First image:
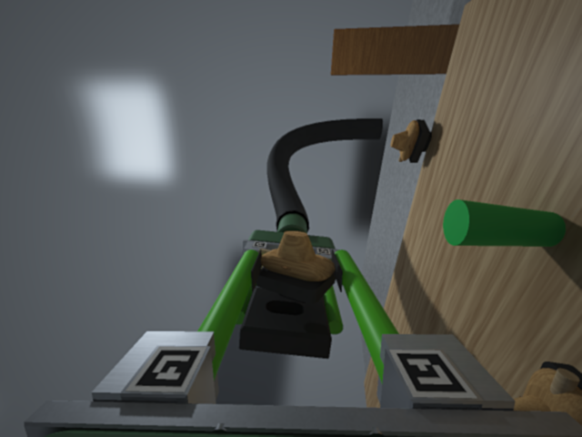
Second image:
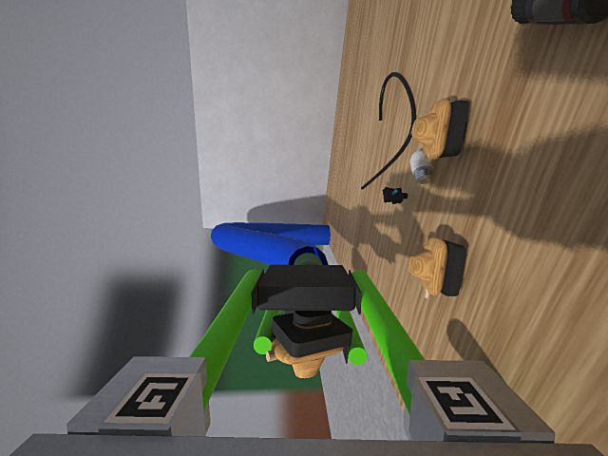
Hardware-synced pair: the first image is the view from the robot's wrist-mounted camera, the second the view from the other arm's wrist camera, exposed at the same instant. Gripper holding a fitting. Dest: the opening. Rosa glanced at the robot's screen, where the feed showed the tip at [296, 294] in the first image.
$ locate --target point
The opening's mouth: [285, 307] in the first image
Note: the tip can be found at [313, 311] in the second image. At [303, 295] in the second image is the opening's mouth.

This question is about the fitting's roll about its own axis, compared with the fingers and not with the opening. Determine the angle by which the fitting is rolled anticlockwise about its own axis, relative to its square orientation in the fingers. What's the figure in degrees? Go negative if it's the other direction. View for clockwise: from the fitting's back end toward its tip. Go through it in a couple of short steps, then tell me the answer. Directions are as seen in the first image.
Across its tip, its midline runs from [280, 289] to [312, 299]
Square in the fingers, that would run from [277, 294] to [314, 294]
So it's rolled about 30° clockwise
Answer: -30
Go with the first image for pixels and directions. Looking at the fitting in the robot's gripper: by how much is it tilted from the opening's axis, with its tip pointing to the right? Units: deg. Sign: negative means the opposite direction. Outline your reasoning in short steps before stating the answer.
Tip at [296, 294]
30 mm back along its center line: [295, 257]
If it were straight, that would be at [300, 257]
The difference has a component of 4.3 px to the left
At about 1.36 px/mm, that's 4.3 / 1.36 = 3.2 mm
Its back end leans asin(3.2 / 30) = 6° that way, so its tip points to the right
Answer: 6
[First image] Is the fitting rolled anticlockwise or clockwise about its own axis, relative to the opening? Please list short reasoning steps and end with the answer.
Across its tip, its midline runs from [280, 289] to [312, 299]
Matched to the opening, that would run from [277, 294] to [314, 294]
So it's rolled about 30° clockwise
Answer: Clockwise
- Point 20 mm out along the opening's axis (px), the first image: [287, 283]
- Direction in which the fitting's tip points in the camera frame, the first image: [0.01, 0.98, 0.21]
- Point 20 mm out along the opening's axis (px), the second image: [303, 322]
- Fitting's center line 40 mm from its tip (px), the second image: [307, 362]
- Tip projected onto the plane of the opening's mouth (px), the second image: [313, 296]
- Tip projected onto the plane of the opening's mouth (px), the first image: [294, 307]
